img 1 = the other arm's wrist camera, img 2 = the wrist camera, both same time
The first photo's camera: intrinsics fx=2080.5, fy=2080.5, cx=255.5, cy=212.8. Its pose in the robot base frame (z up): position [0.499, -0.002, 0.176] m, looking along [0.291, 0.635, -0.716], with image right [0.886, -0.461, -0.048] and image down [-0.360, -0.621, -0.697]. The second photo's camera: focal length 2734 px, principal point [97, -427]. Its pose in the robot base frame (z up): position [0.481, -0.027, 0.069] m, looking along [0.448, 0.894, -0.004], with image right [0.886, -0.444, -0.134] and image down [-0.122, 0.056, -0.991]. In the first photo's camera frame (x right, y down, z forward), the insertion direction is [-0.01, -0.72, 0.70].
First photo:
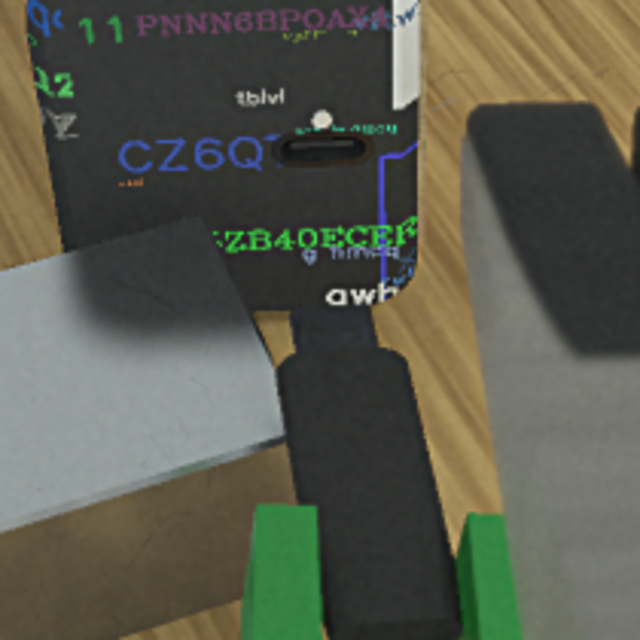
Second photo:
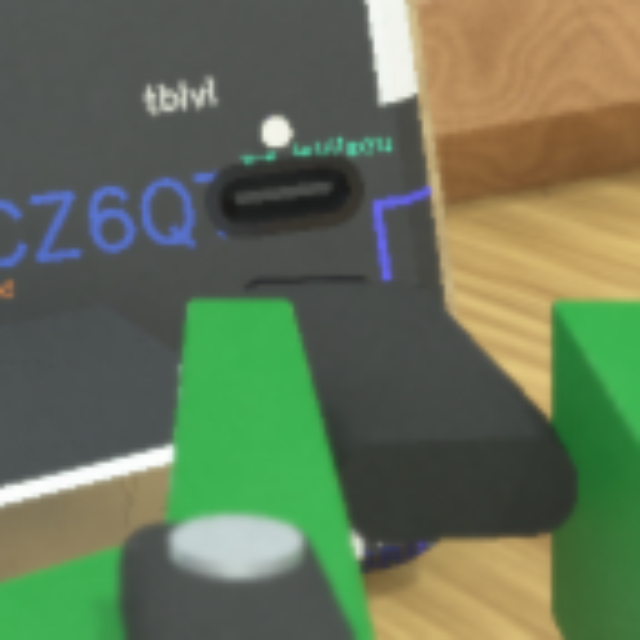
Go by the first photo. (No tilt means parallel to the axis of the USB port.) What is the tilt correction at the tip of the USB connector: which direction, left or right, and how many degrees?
Right, 7°

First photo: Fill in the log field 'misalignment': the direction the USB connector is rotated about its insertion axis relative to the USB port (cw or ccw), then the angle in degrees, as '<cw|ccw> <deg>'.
cw 8

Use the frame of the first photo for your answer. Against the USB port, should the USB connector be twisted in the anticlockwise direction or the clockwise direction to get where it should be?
anticlockwise
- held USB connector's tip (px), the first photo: [329, 312]
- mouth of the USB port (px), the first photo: [322, 149]
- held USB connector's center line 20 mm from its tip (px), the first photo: [362, 473]
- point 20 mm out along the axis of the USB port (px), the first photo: [328, 290]
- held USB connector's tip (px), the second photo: [308, 296]
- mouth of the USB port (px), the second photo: [284, 195]
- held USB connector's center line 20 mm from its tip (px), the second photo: [378, 386]
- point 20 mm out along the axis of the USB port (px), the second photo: [303, 271]
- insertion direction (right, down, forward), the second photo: [0.01, -0.01, 1.00]
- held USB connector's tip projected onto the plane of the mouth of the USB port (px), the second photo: [286, 209]
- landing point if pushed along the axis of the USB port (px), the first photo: [323, 155]

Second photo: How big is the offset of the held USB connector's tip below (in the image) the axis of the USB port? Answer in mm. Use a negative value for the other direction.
1

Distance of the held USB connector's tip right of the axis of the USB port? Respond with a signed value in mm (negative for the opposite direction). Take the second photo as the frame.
0

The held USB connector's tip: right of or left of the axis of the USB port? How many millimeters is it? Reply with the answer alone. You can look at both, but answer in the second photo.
0 mm
